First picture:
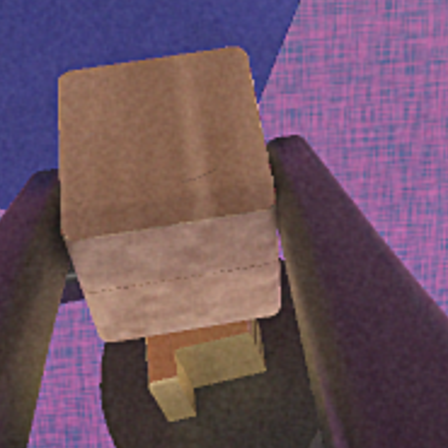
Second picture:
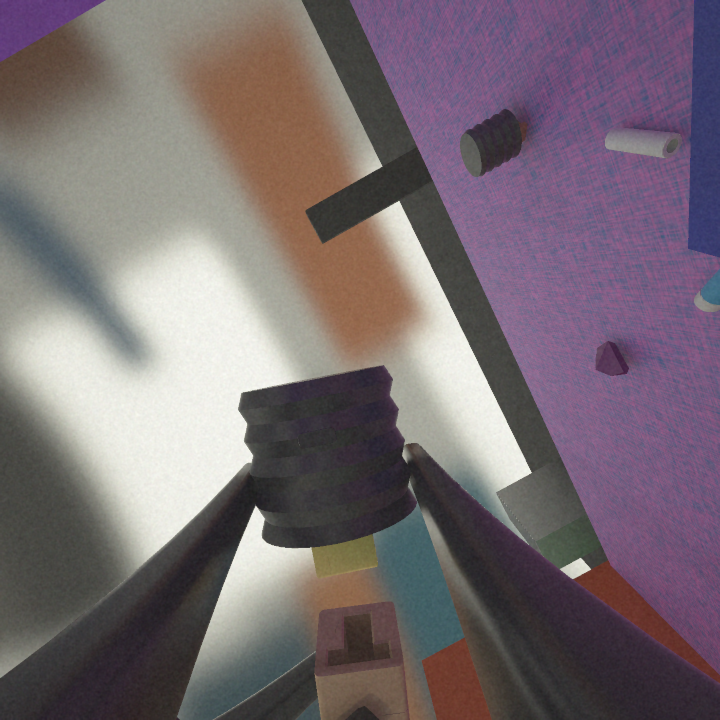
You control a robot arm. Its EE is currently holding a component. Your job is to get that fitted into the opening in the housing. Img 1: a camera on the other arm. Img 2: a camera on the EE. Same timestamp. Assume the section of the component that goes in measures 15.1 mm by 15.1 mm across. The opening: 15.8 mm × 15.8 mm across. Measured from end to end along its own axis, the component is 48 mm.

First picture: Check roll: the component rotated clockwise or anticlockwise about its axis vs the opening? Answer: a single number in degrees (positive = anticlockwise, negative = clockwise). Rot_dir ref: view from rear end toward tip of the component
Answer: 0
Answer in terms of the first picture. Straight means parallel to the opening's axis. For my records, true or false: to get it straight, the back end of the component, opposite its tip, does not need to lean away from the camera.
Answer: False
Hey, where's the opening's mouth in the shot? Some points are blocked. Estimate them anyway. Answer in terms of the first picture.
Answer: [181, 244]
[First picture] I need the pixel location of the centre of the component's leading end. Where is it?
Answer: [195, 322]
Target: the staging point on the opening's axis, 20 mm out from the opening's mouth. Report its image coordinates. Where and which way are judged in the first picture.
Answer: [194, 315]
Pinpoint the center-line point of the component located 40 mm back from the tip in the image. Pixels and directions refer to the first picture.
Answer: [251, 436]
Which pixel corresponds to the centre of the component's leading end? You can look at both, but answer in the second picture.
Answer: [348, 558]
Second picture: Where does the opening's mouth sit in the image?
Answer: [357, 635]
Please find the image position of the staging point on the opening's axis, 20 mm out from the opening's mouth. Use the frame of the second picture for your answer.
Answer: [349, 566]
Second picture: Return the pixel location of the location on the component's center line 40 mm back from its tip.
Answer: [319, 407]
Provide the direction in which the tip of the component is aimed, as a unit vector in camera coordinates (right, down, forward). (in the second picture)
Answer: [0.19, 0.98, -0.01]
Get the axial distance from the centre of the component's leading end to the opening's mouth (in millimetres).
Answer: 22.3 mm
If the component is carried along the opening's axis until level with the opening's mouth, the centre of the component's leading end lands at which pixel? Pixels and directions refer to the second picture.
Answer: [357, 635]
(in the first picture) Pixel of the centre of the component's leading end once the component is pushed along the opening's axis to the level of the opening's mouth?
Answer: [180, 245]
